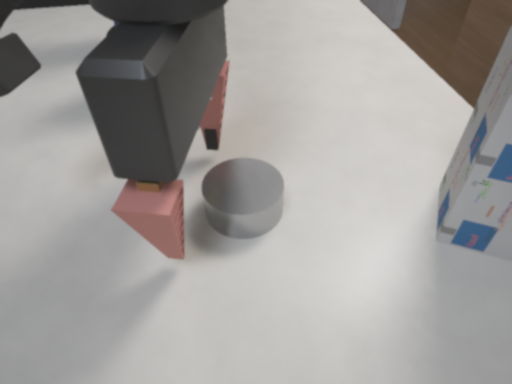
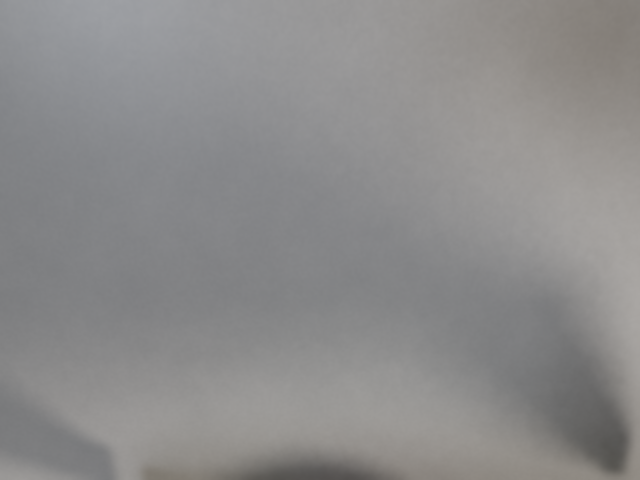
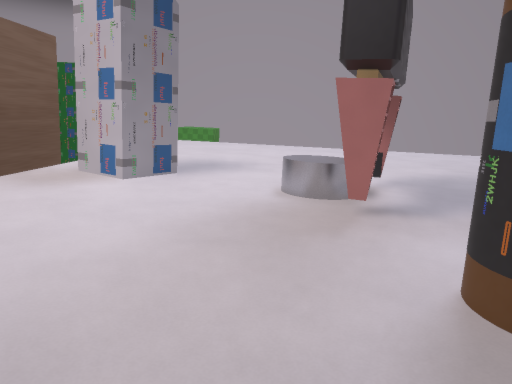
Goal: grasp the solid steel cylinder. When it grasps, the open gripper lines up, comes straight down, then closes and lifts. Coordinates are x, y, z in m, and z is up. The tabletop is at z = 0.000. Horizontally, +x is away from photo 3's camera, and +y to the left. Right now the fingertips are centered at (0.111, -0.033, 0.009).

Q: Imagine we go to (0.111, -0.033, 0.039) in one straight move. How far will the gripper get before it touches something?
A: All the way
